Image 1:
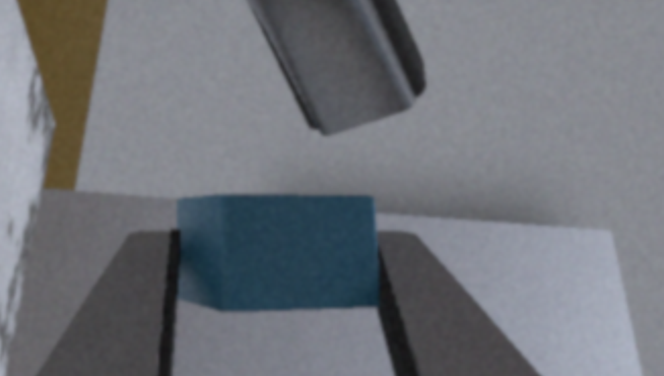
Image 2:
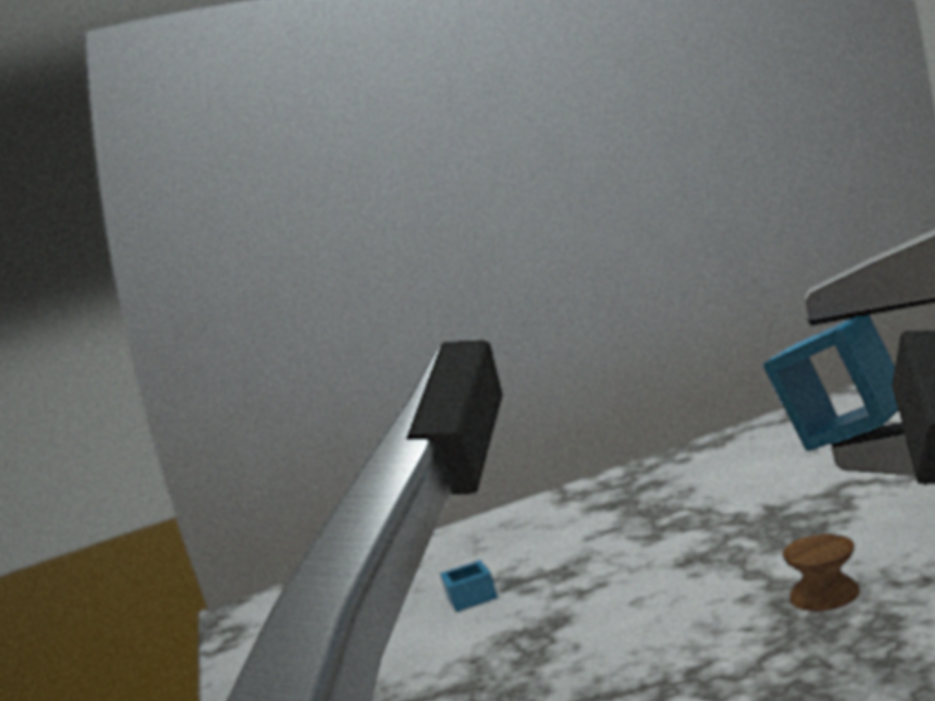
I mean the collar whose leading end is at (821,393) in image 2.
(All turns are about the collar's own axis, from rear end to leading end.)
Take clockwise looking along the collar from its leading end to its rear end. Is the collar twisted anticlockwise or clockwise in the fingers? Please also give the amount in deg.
Anticlockwise, 19°
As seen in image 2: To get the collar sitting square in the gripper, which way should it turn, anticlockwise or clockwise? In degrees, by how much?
Clockwise, 19°
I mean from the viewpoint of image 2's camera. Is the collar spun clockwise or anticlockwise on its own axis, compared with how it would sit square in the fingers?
Anticlockwise
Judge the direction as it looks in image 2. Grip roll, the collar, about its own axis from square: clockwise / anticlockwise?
Anticlockwise
